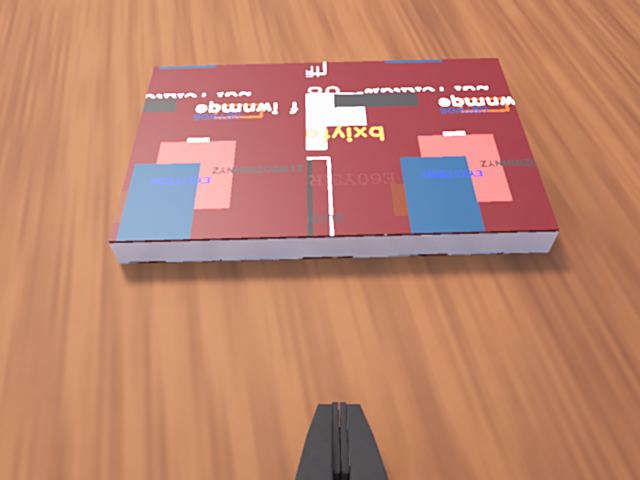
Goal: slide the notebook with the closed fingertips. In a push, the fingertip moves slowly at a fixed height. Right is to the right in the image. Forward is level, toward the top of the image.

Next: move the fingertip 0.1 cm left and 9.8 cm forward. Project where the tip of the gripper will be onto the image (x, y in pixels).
[329, 140]

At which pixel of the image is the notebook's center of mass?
[329, 149]

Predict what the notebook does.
It slides along with almost no turn.
